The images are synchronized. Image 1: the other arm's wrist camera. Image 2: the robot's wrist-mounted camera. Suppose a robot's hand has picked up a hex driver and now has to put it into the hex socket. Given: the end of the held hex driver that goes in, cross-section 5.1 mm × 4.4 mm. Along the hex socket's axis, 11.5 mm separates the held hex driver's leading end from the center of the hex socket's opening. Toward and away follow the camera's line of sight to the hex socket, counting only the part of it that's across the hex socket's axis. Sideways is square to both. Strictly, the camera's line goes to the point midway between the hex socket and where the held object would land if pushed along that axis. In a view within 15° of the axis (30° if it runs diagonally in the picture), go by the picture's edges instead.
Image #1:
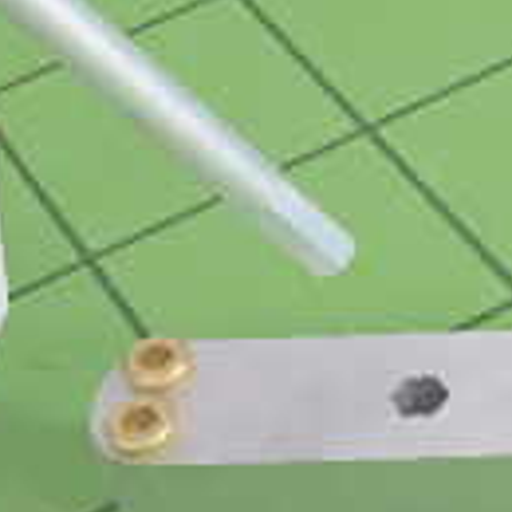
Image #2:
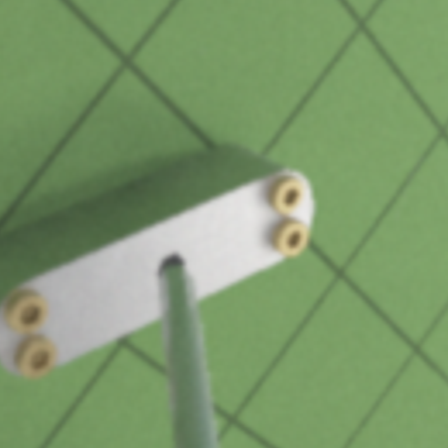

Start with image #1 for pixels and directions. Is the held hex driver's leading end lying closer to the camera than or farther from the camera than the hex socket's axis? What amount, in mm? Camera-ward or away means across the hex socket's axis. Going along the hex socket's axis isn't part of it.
Farther, 7.8 mm

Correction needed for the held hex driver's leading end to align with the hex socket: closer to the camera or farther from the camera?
Closer
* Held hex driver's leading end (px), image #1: (337, 259)
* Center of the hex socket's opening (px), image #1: (419, 396)
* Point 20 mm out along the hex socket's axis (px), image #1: (384, 234)
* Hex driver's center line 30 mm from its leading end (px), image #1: (93, 50)
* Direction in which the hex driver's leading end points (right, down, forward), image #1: [0.60, 0.57, 0.56]
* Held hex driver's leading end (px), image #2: (175, 278)
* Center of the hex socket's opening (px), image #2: (171, 268)
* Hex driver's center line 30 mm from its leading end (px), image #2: (192, 419)
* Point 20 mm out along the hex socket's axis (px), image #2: (253, 322)
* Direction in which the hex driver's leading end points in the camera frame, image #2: [-0.13, -0.47, 0.87]
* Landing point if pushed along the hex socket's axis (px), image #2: (130, 248)
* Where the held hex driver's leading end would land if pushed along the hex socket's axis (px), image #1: (359, 349)

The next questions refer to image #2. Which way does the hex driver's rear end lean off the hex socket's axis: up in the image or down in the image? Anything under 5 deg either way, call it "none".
Down

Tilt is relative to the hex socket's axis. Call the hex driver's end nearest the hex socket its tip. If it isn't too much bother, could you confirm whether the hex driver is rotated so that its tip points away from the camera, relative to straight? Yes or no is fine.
Yes

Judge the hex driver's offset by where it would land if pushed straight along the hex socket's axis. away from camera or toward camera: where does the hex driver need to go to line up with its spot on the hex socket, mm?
away from camera, 8.9 mm

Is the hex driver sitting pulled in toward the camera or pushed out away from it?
Pulled in toward the camera, 8.9 mm.
